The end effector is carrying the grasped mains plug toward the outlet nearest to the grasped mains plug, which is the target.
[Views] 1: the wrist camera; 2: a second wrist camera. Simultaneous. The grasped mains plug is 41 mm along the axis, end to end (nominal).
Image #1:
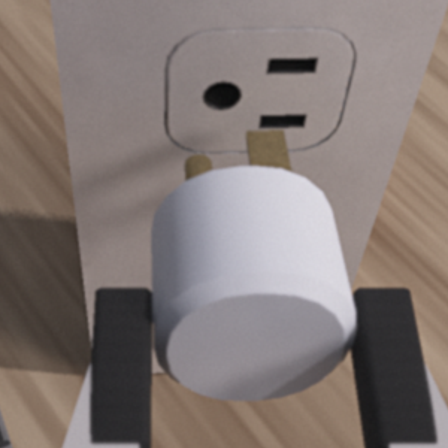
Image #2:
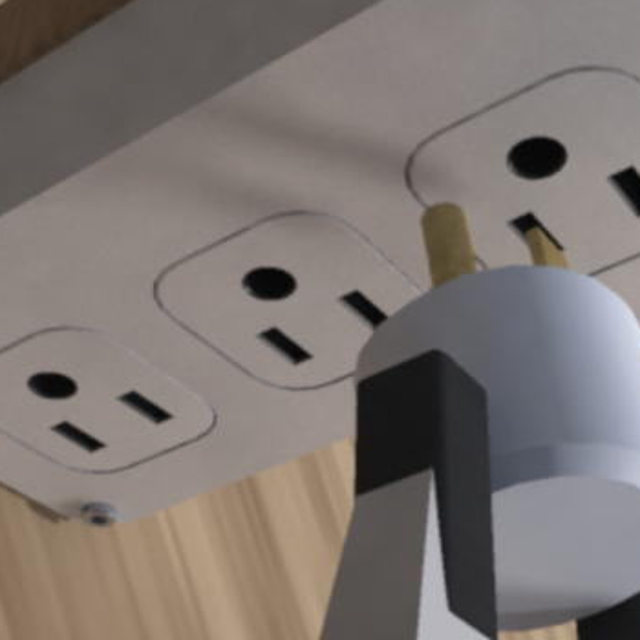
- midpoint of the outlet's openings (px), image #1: (256, 95)
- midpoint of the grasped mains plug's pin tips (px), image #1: (232, 162)
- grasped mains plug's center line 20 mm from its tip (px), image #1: (242, 245)
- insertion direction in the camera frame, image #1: [-0.04, -0.81, 0.59]
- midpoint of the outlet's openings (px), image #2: (562, 189)
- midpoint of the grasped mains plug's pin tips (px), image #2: (471, 245)
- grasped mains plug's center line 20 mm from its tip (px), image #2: (502, 385)
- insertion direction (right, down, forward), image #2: [-0.02, -0.83, 0.56]
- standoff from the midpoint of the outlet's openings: 0.6 cm
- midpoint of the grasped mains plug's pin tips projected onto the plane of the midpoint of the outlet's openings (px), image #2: (469, 203)
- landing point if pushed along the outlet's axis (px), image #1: (228, 136)
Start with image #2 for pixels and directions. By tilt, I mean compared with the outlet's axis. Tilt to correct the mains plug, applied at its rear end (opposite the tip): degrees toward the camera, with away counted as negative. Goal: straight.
-4°
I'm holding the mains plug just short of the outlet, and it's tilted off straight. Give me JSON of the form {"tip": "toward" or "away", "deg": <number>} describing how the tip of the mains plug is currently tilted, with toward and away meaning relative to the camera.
{"tip": "away", "deg": 4}
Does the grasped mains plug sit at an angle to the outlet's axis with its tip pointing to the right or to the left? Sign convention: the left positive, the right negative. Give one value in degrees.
6
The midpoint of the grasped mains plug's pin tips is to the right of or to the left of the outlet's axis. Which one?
left
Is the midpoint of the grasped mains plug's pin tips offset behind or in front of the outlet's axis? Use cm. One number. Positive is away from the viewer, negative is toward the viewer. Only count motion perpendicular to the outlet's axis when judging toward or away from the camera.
0.1
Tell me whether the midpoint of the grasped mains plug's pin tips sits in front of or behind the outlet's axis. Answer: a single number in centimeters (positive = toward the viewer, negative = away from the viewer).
-0.1
